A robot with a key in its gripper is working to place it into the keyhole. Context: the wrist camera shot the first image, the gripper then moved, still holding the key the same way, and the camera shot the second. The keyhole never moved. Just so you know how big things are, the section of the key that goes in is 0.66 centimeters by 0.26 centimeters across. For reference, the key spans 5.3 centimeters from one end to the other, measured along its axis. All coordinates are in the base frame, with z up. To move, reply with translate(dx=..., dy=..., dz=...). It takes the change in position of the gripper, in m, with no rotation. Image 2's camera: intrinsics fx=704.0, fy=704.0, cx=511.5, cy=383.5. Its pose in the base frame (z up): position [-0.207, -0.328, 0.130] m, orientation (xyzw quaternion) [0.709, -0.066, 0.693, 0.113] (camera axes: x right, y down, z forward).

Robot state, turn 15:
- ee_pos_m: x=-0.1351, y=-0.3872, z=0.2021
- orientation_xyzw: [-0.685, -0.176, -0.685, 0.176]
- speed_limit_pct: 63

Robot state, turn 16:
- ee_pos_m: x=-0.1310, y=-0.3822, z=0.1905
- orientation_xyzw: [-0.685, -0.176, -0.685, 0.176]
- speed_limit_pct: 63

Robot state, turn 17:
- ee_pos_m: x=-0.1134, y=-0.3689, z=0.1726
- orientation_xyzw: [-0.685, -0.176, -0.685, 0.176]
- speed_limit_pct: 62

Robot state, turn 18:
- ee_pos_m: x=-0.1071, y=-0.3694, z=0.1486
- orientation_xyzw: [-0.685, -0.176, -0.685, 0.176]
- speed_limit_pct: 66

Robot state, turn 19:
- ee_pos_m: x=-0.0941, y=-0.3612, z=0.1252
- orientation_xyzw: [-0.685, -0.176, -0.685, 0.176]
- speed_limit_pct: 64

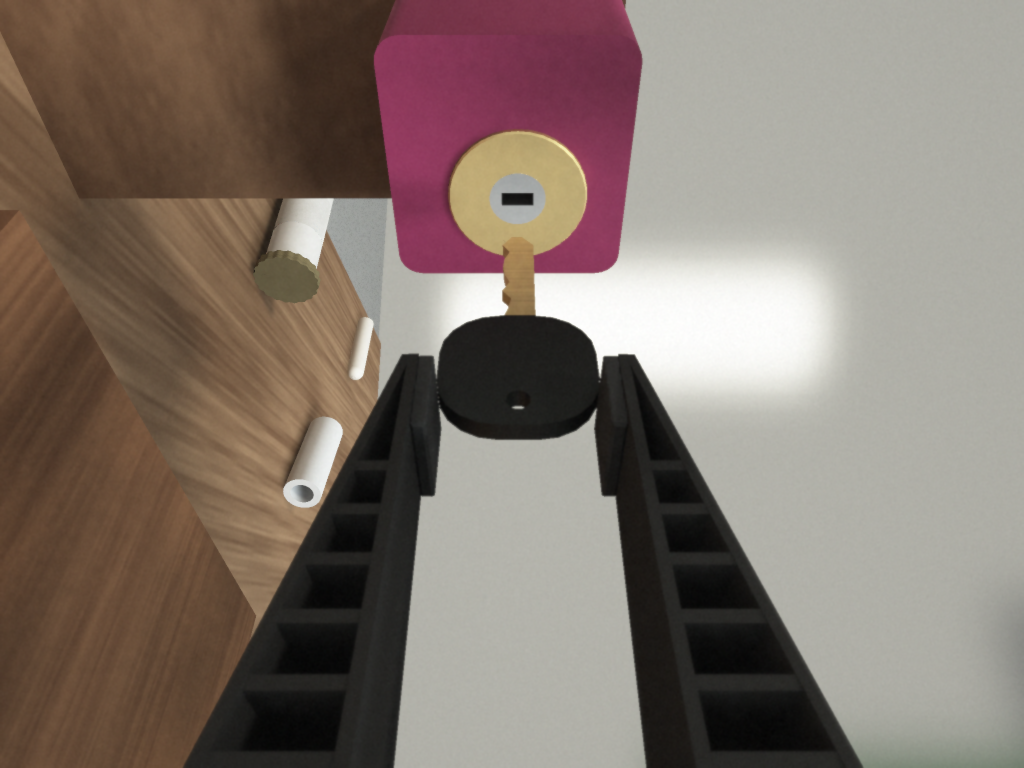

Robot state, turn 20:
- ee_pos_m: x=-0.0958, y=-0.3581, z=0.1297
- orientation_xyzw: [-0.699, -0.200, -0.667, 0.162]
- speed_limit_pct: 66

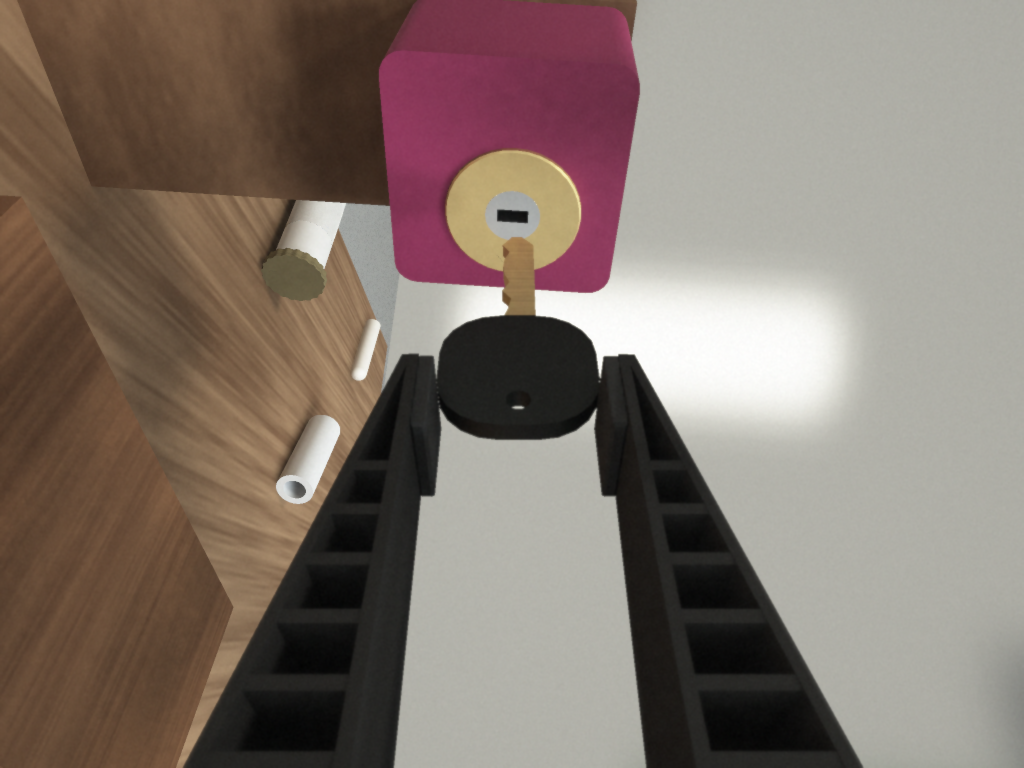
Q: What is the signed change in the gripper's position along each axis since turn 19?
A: x=-0.0017, y=0.0031, z=0.0045
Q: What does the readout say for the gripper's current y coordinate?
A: -0.3581 m
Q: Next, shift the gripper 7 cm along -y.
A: translate(dx=0.0000, dy=-0.0700, dz=0.0000)
